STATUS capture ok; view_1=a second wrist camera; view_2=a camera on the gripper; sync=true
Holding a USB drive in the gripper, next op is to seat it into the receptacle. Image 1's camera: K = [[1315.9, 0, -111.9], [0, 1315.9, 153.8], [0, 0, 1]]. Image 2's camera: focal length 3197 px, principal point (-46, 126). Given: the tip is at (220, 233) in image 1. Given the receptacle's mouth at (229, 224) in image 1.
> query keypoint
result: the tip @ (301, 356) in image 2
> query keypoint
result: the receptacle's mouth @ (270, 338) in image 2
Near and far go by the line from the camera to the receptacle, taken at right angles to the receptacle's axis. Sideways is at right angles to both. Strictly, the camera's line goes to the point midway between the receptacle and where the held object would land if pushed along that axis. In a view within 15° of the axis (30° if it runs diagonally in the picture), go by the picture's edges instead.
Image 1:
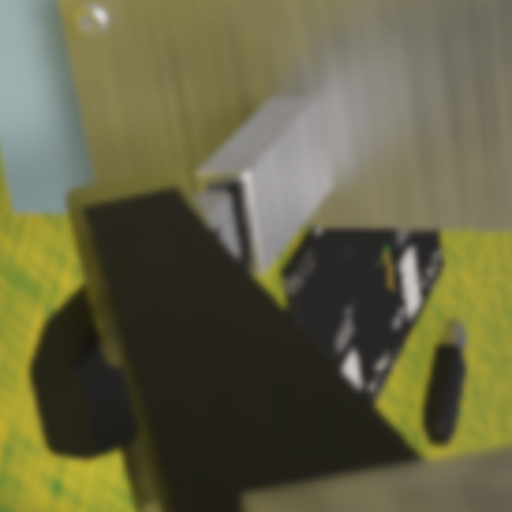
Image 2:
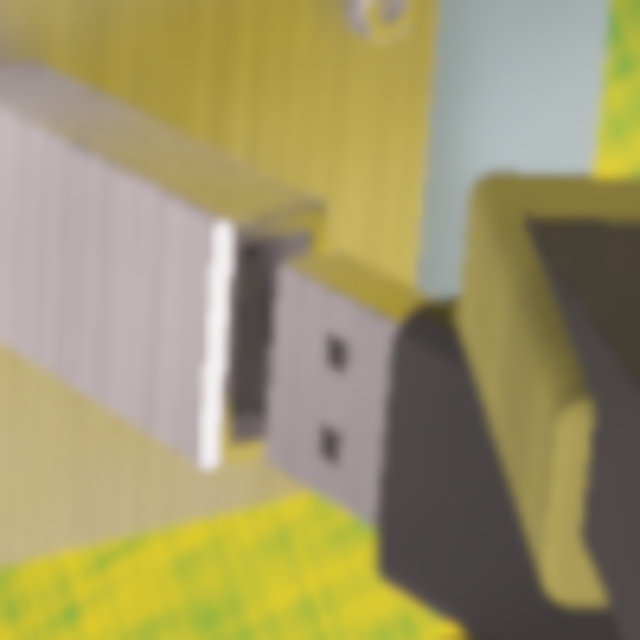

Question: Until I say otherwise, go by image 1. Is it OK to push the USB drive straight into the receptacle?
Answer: Yes. It's lined up and straight, so slide it straight in.
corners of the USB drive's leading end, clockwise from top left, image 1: (197, 192), (229, 192), (243, 274), (212, 273)
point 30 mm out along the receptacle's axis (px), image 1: (136, 329)
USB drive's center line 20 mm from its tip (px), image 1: (160, 301)
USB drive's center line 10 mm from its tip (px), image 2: (417, 420)
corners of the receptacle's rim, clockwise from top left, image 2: (241, 241), (312, 228), (297, 432), (227, 448)
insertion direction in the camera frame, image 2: [-0.52, -0.28, 0.80]
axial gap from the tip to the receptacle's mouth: 3 mm
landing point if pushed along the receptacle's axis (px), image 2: (270, 338)
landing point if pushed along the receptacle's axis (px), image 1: (228, 224)
